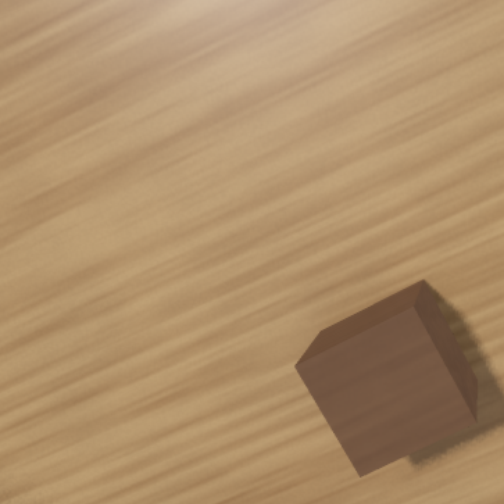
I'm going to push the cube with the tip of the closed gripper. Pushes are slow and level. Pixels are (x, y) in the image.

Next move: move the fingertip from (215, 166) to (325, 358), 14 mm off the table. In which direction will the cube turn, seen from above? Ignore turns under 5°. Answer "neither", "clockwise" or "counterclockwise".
counterclockwise
